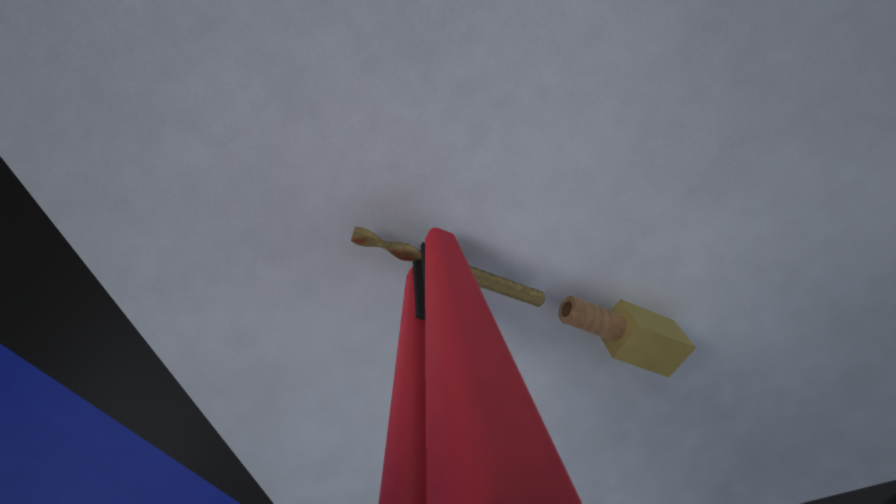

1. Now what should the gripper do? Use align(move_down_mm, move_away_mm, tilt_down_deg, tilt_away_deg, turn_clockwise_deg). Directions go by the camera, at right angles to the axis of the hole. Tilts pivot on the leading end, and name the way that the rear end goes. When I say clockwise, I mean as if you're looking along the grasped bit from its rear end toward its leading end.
align(0.0, 0.1, -1, -1, 0)

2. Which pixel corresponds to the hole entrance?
(566, 309)

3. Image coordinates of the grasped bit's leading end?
(541, 299)

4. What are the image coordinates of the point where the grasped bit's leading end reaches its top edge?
(543, 293)

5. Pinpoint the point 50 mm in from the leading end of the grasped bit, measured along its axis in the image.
(394, 248)

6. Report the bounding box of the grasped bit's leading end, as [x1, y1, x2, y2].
[537, 293, 545, 305]

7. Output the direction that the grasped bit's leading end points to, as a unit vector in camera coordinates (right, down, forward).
[0.90, 0.33, 0.29]

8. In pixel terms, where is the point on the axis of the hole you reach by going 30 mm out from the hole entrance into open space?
(486, 279)

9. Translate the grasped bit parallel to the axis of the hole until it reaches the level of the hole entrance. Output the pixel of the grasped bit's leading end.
(566, 309)

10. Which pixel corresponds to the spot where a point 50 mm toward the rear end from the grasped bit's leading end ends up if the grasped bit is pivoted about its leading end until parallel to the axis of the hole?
(396, 245)
